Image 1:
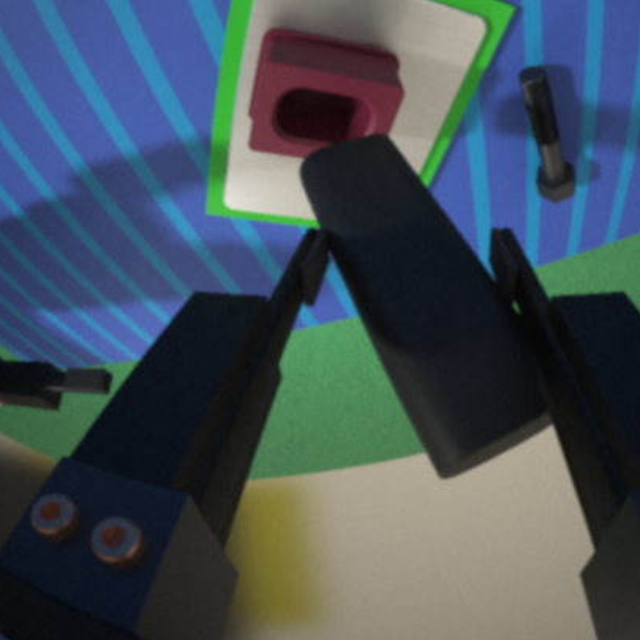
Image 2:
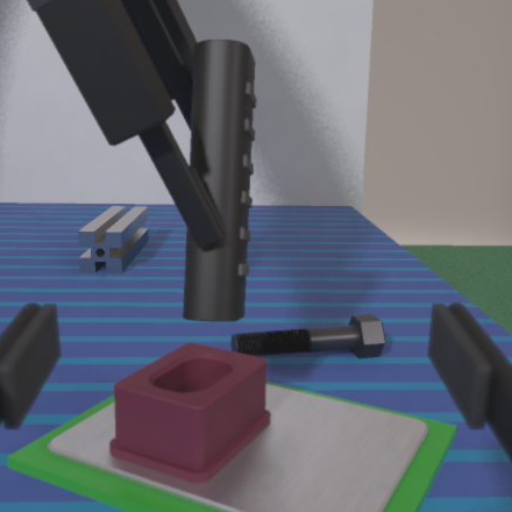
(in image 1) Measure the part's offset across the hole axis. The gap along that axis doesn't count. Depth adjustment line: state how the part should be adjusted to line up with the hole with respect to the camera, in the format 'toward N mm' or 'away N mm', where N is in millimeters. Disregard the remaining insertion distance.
toward 6 mm
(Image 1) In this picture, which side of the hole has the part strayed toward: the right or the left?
It has strayed toward the right.
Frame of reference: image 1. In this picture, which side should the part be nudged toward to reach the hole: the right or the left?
It should be nudged toward the left.
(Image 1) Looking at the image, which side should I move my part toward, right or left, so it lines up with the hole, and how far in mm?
Left, 6 mm
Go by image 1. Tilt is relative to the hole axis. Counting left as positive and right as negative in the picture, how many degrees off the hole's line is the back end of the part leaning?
-14.0°
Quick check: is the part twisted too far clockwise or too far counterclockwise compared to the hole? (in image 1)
counterclockwise
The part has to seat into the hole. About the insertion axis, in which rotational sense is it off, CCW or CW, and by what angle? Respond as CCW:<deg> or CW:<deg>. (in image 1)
CCW:20.6
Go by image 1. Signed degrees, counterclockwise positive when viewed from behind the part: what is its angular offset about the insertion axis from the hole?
+20.6
